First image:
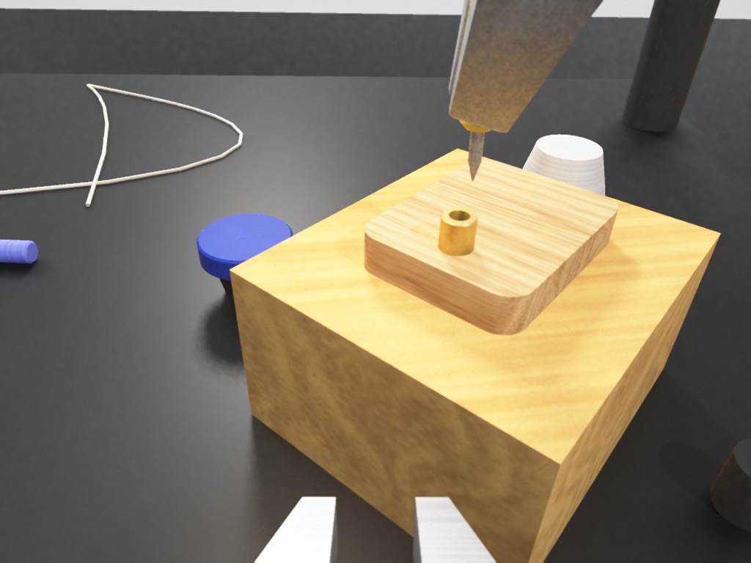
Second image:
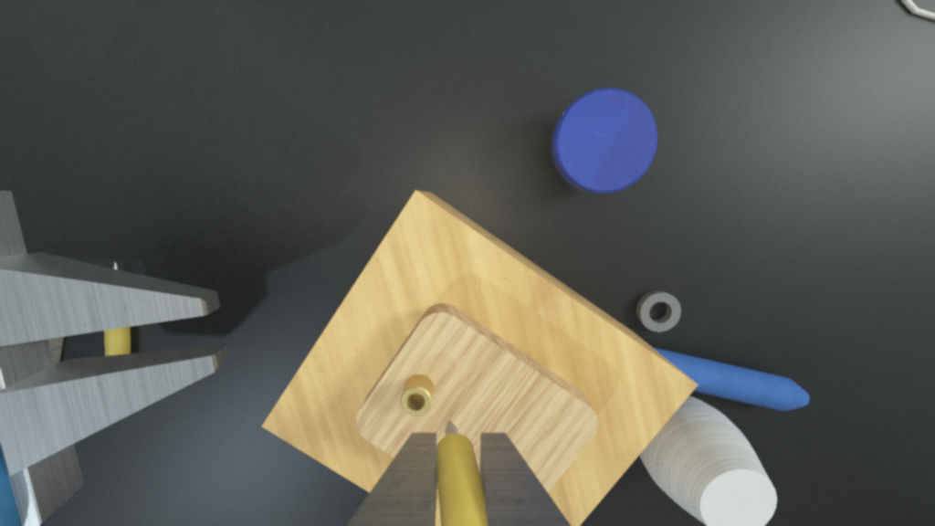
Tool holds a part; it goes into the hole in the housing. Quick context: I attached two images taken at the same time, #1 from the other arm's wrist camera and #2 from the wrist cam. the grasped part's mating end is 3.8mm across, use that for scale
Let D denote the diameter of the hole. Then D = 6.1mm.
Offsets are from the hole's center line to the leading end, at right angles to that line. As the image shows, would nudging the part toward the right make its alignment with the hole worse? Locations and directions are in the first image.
Yes
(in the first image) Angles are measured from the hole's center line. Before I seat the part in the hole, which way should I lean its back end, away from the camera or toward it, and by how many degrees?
Toward the camera, by 7 degrees.
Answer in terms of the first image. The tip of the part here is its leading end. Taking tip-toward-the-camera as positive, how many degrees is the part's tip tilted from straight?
7 degrees
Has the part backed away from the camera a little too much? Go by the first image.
Yes
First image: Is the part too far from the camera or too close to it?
Too far from the camera, by 11.3 mm.
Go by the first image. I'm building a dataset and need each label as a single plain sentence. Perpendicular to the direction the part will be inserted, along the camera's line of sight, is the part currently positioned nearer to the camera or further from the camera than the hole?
It is positioned further from the camera.
